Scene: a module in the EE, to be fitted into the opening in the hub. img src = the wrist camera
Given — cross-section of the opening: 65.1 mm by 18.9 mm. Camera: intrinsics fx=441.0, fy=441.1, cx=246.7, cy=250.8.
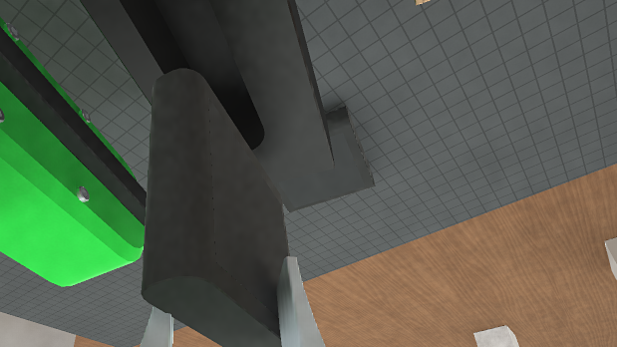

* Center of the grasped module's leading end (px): (227, 153)
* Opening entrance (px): (200, 70)
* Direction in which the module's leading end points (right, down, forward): [-0.08, -0.85, 0.52]
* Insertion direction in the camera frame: [-0.03, -0.85, 0.52]
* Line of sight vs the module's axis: 46°
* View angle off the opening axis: 36°
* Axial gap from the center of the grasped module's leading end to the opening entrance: 13 mm
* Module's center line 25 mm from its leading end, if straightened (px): (227, 227)
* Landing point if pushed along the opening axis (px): (226, 120)
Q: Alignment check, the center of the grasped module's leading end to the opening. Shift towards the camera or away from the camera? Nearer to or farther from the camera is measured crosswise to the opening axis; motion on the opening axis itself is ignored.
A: Towards
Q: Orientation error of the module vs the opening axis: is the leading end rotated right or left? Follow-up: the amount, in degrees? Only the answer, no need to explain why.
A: 3° left
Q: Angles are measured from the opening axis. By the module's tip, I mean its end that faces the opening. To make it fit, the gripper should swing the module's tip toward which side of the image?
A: Right
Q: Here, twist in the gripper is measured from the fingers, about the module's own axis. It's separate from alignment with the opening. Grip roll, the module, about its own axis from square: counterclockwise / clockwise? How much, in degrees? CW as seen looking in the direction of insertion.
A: 32° counterclockwise
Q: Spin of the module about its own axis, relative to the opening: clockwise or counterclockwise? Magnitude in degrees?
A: 5° counterclockwise
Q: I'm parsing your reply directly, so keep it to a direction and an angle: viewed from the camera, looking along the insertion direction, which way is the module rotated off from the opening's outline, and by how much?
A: counterclockwise 5°
